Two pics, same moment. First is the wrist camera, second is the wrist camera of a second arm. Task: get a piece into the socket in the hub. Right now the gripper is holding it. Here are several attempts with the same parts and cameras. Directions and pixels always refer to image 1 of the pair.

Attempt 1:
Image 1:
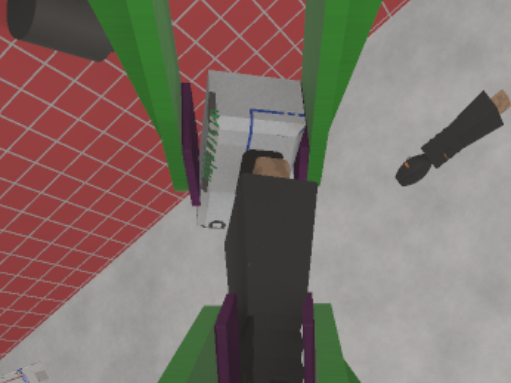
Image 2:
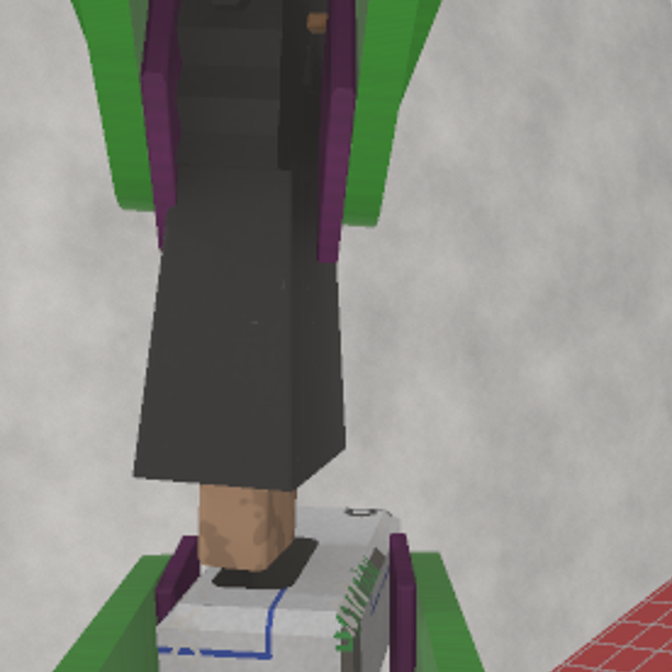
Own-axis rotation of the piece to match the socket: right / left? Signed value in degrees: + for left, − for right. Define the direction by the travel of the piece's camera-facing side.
0.0
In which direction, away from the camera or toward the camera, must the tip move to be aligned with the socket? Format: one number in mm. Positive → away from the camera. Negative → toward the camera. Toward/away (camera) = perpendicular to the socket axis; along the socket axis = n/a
1
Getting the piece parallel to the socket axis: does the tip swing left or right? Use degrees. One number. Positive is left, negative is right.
4.4
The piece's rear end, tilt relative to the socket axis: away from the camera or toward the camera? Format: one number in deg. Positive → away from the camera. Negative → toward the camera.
4.8
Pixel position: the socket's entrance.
x=258, y=176
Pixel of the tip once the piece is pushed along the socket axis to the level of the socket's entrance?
x=266, y=172
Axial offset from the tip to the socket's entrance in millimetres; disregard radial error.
2 mm

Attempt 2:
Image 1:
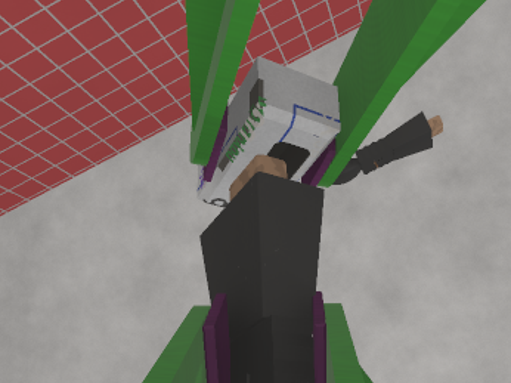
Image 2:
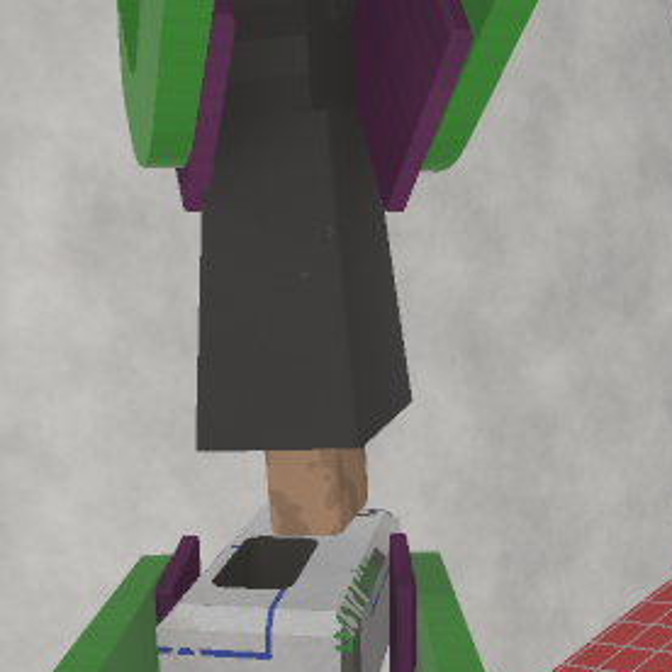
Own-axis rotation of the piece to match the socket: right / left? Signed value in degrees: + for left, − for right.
2.5
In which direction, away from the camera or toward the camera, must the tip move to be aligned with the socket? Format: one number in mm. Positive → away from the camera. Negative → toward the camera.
6
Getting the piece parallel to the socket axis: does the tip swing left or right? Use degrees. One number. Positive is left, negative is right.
-1.4
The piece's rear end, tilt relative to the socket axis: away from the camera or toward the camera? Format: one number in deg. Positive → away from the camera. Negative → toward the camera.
4.0
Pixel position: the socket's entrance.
x=279, y=167
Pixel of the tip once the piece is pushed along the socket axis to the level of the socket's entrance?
x=256, y=152
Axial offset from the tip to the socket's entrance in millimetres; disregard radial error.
7 mm

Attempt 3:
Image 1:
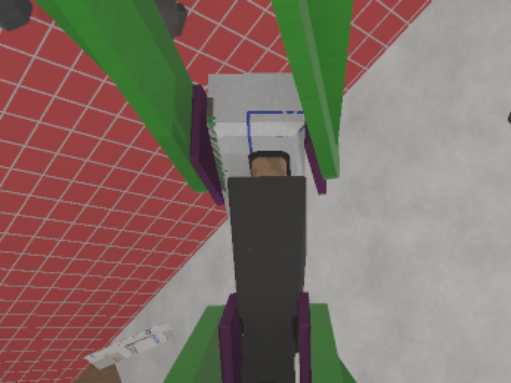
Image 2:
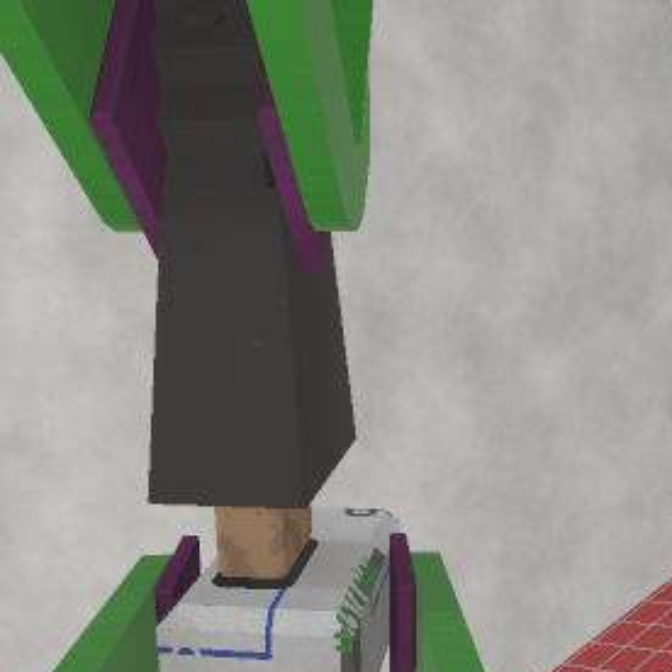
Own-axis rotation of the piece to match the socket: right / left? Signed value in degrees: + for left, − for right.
0.0
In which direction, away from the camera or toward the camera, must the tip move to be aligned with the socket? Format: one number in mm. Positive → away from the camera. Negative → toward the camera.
0
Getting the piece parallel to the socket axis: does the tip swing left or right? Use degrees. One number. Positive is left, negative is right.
0.0
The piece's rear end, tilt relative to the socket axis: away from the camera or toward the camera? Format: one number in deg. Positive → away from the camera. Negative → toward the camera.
0.0
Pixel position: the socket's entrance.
x=270, y=174
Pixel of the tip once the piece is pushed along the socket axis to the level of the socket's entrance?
x=270, y=174
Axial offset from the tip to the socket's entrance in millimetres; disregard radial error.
1 mm

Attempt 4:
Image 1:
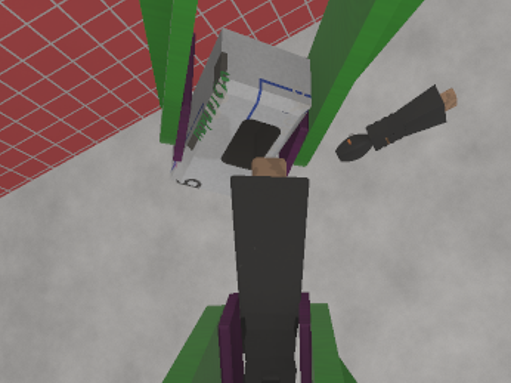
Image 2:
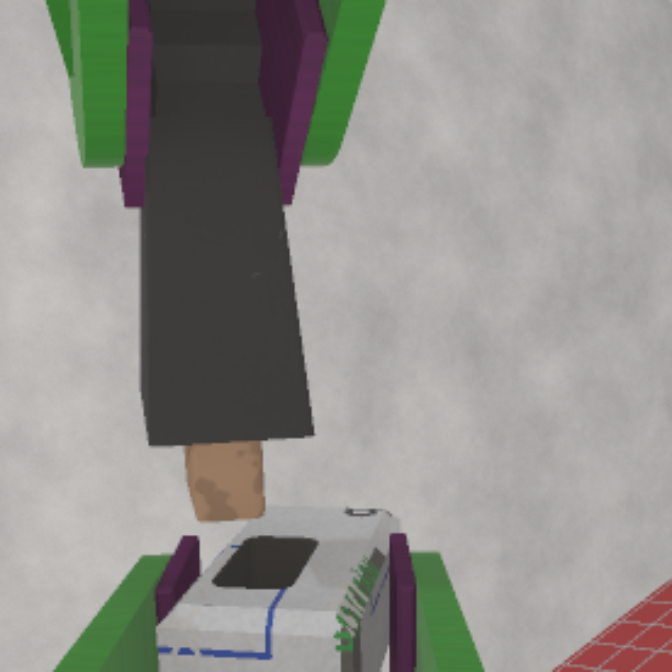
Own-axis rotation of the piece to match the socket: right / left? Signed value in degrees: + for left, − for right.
-21.7
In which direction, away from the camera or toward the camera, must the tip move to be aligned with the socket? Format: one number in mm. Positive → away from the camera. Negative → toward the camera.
-3
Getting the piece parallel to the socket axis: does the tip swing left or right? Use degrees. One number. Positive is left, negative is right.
-0.2
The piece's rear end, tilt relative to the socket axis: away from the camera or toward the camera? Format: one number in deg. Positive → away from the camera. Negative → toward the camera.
0.0
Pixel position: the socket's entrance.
x=250, y=145
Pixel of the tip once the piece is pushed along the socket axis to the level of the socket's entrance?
x=268, y=153
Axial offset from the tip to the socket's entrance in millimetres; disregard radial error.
7 mm
